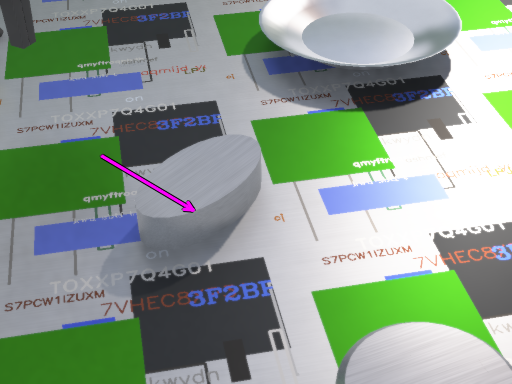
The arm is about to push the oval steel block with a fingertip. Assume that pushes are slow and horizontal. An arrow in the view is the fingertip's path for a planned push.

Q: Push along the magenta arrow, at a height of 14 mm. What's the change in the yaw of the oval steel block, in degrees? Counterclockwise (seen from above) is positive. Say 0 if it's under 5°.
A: 39

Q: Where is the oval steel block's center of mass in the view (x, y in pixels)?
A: (201, 189)
